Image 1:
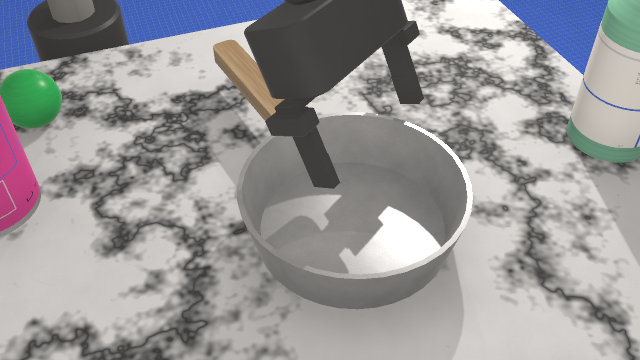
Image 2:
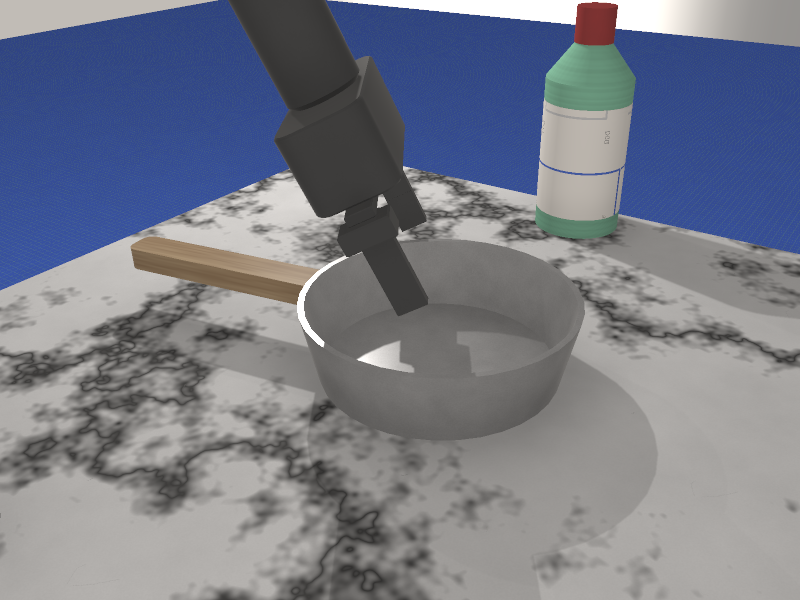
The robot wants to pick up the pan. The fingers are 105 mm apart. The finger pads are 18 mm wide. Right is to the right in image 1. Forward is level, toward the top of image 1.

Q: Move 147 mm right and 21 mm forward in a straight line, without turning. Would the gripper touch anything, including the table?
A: Yes
